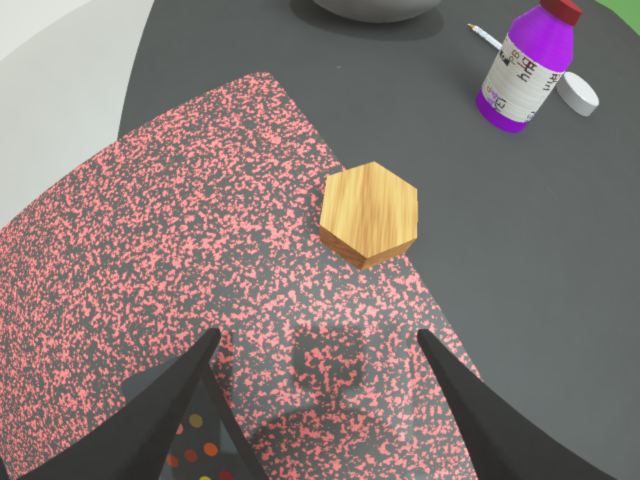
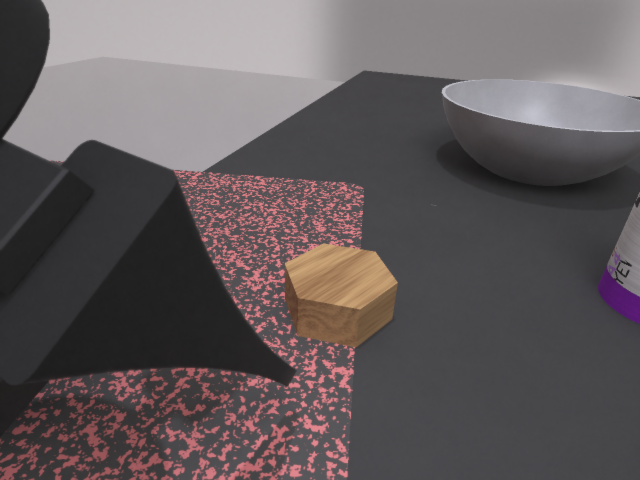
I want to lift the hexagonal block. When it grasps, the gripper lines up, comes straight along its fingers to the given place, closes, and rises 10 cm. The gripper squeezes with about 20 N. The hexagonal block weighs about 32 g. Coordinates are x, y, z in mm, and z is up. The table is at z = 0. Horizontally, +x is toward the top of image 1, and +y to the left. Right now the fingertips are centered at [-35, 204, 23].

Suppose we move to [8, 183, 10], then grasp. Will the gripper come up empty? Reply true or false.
true

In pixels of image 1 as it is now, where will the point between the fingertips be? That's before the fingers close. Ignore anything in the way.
[356, 255]

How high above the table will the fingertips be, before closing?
10 mm
